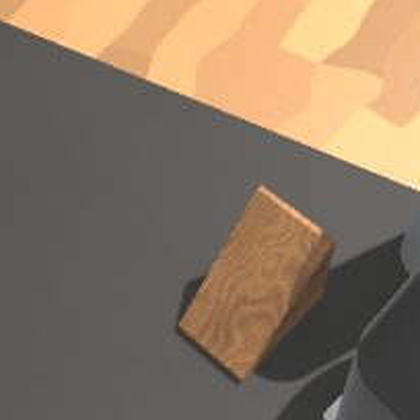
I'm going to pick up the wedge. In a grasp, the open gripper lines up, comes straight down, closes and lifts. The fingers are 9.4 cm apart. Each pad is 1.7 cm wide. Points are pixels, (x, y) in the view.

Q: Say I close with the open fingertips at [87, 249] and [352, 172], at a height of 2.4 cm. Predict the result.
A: It slips out as the fingers close.
